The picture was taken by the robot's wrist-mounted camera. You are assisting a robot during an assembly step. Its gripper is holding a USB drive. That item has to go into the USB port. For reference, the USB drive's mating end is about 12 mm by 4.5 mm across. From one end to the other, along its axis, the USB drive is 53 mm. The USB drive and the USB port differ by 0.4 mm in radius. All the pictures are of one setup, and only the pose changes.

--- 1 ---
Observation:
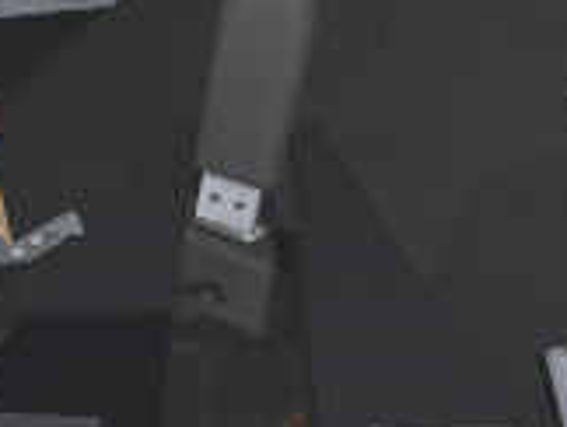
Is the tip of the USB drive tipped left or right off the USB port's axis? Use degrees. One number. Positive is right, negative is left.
-4.5

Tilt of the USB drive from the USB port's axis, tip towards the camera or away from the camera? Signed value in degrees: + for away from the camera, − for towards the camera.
1.8

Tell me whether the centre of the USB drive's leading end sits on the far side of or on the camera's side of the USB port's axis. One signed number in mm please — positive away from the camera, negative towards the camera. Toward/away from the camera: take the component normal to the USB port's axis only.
-2
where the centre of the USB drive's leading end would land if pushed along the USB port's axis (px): (224, 228)

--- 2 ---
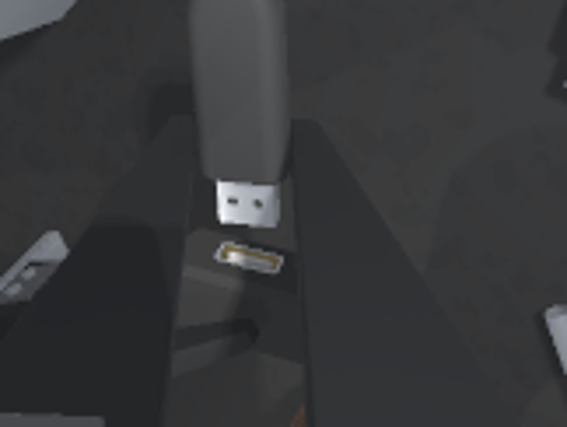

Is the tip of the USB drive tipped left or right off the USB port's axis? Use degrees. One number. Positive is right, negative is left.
5.2

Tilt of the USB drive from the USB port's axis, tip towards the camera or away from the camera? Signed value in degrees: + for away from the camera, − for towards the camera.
1.2

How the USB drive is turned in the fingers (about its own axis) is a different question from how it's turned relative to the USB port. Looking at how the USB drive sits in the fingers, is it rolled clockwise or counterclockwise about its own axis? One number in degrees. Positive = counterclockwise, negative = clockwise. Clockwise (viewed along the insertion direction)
-14.4

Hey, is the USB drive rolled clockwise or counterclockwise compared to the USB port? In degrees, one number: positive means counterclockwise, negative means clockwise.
4.9

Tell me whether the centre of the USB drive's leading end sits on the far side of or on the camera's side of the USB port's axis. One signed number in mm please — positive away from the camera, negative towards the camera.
0
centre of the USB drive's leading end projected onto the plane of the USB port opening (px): (248, 257)

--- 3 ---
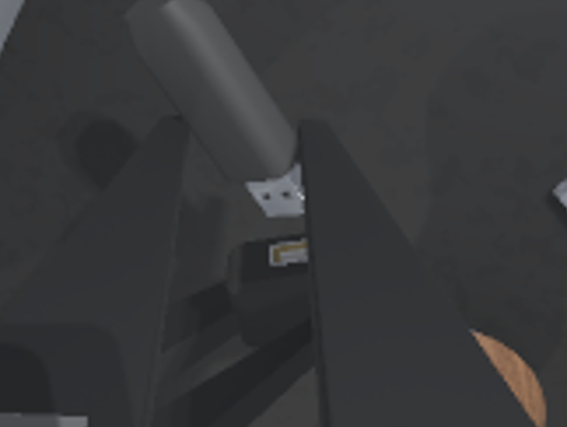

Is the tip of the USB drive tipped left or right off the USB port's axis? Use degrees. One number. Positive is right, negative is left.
18.2

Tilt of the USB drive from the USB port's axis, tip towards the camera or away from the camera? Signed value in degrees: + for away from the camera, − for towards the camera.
-1.5

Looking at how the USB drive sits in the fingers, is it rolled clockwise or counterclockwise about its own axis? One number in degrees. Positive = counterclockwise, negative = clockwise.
-29.8

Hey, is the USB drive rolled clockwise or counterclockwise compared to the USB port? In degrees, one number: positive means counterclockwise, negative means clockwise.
-30.0

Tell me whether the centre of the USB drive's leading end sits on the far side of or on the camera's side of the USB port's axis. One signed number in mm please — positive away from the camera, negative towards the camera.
3
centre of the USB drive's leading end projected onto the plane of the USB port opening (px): (302, 240)

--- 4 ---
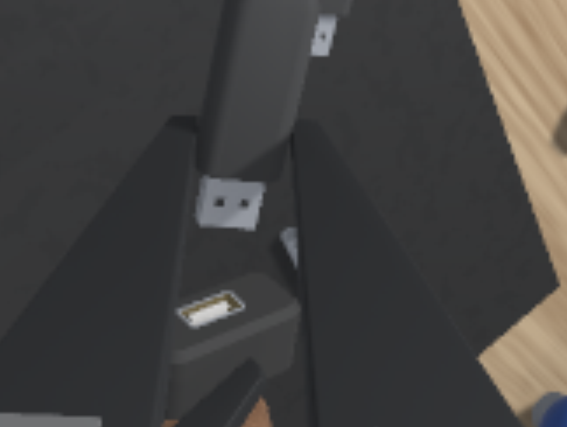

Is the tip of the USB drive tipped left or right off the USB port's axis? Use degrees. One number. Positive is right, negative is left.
-5.0

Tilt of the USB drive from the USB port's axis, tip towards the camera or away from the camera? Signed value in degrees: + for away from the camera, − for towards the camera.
-4.3

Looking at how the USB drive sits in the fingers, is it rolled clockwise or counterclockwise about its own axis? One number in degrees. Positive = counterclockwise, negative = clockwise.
13.4

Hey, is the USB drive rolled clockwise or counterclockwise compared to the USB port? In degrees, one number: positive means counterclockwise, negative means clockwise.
-25.8

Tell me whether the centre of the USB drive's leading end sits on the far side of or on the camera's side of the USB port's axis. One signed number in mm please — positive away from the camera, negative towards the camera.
4
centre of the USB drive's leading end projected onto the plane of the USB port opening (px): (215, 296)

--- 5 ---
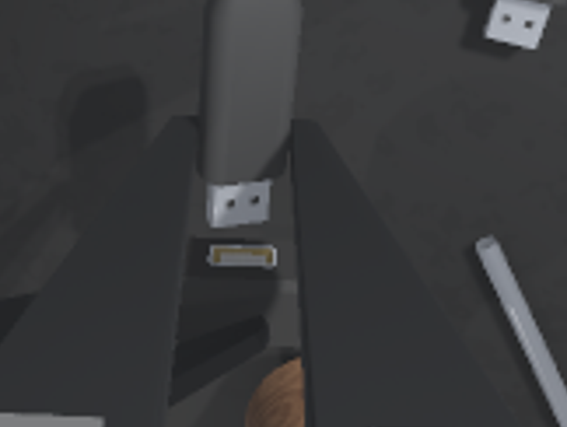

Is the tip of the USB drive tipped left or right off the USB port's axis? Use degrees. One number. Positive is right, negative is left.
-2.5

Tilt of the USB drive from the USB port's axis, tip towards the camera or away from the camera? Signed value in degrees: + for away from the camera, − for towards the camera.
-0.1

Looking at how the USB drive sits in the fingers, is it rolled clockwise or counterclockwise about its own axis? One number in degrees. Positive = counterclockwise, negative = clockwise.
20.2

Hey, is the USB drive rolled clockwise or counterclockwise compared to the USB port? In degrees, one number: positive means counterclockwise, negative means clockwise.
20.2

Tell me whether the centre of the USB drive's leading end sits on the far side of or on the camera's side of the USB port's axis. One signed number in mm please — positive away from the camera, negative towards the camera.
2
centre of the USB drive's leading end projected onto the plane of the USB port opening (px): (235, 249)

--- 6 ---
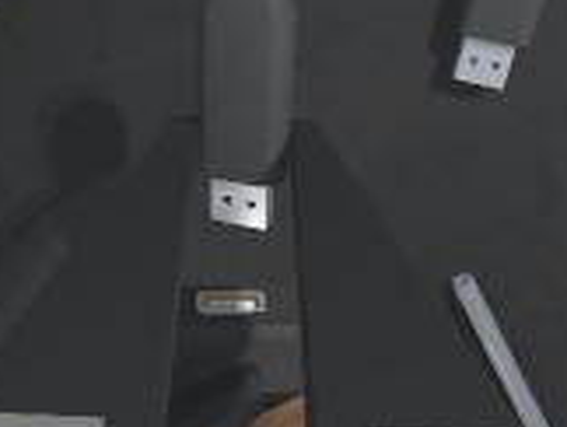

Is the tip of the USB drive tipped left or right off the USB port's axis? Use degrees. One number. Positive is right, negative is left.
-0.4

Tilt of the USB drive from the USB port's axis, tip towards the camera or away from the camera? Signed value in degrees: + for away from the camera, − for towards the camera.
2.9

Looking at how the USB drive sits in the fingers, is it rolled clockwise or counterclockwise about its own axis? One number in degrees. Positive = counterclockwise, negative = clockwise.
-15.7

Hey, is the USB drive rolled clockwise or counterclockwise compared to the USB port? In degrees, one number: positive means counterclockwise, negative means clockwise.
-19.1

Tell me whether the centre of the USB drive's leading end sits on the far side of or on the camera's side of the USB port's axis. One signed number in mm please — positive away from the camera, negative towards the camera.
4
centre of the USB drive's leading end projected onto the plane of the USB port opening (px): (240, 291)

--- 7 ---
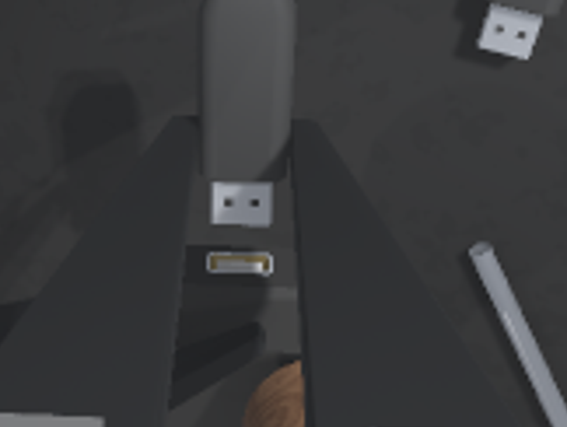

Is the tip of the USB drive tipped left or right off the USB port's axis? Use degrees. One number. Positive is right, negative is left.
0.0

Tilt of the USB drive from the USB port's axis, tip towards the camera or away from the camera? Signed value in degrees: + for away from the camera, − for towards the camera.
0.0

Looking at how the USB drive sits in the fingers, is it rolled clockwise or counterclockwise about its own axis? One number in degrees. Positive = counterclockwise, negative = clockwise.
0.0

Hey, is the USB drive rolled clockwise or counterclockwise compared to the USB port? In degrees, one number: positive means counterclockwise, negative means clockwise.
0.0

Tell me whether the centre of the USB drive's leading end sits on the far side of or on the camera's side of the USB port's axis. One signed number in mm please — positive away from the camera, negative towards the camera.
0
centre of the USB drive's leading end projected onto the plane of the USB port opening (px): (240, 263)

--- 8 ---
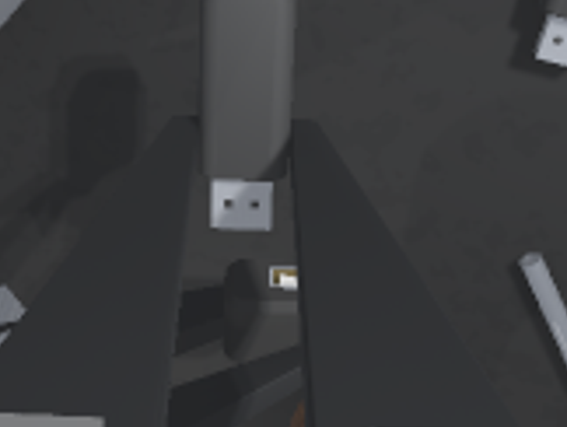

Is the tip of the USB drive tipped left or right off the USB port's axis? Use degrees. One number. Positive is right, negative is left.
0.3

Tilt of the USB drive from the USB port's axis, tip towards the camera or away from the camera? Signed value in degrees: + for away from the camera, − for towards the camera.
-8.7

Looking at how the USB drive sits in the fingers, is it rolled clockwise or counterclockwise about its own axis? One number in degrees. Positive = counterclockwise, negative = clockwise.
0.0

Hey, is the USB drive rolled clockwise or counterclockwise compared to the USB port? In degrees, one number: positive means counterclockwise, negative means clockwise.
0.0

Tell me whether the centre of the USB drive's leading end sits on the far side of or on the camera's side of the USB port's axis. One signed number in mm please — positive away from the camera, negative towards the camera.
-1
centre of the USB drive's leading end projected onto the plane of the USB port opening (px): (239, 278)
